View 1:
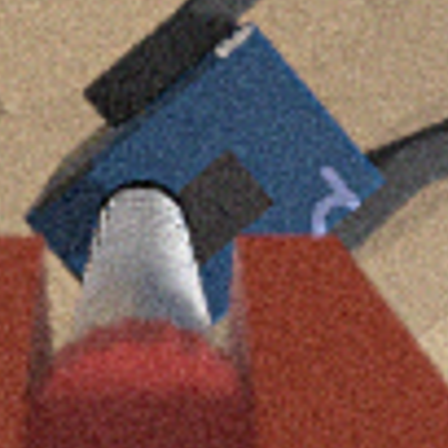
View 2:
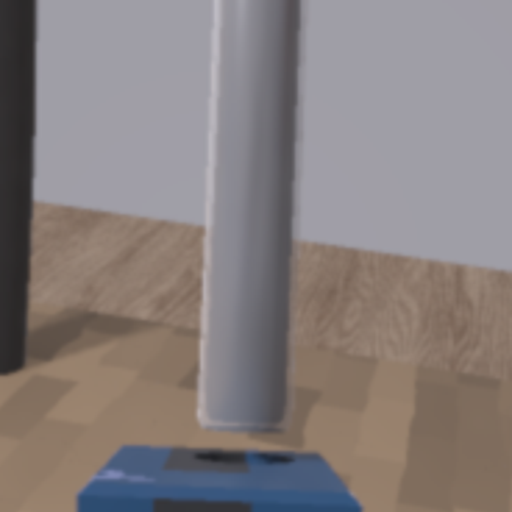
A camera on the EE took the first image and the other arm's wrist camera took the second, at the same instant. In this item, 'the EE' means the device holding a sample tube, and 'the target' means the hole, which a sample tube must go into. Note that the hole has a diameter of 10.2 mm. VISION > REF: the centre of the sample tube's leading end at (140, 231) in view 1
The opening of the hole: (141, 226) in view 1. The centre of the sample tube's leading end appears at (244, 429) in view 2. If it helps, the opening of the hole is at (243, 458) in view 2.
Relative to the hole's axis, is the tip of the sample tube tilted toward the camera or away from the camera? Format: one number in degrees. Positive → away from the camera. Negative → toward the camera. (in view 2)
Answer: 0
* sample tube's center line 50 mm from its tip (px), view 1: (140, 327)
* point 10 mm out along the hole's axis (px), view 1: (141, 239)
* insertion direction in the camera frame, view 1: [0.00, -0.22, 0.98]
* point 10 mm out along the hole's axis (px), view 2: (247, 356)
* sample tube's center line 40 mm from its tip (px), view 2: (260, 30)
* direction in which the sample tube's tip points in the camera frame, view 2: [-0.04, 1.00, -0.04]
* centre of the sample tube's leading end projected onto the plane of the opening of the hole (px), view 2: (243, 457)
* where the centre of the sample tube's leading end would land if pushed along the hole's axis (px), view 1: (140, 227)
